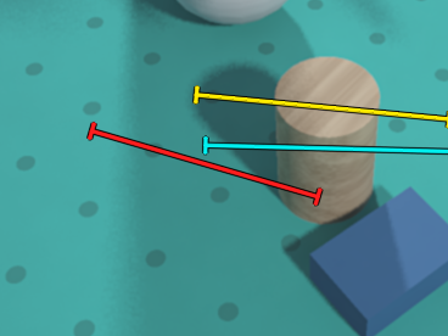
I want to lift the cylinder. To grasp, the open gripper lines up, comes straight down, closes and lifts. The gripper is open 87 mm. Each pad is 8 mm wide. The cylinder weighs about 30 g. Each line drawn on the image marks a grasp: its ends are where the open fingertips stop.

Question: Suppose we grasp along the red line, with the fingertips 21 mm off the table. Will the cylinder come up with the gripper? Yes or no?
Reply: No
